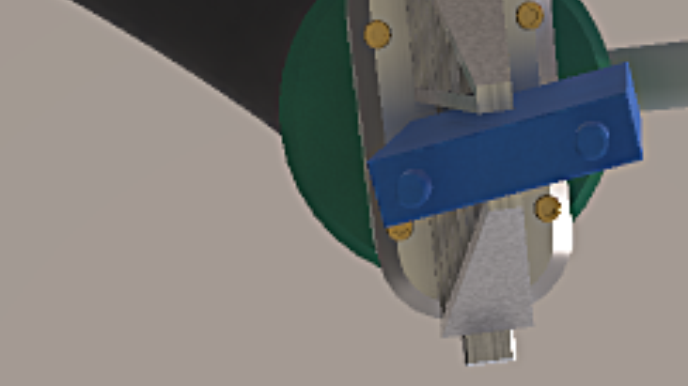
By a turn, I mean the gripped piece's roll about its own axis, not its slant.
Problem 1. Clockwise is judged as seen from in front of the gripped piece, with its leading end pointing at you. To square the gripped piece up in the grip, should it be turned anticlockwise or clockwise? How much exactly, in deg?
Clockwise, 9°
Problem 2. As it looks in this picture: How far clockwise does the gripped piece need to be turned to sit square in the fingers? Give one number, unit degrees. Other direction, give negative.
9
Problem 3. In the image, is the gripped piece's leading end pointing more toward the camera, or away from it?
Toward
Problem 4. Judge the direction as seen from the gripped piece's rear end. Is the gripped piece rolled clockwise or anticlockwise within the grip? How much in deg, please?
Clockwise, 9°
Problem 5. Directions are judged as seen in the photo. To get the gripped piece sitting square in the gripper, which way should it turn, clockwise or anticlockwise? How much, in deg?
Clockwise, 9°
